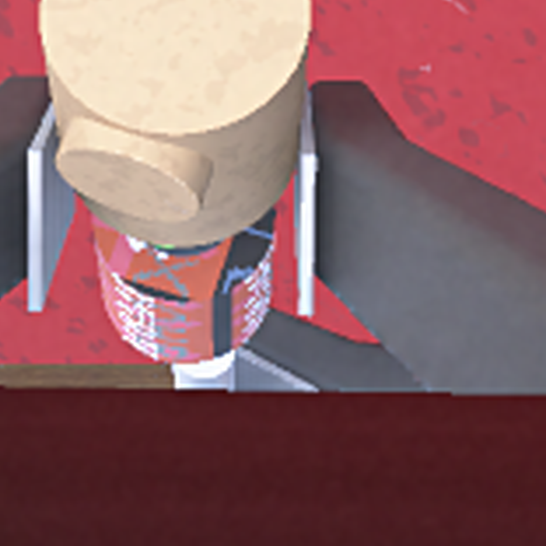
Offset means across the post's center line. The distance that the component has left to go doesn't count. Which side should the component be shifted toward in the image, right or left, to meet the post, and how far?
Right, 1.2 mm
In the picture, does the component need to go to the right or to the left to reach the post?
It needs to go to the right.
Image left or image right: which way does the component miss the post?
Image left
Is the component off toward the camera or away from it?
toward
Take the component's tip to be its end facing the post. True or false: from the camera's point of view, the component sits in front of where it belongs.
True
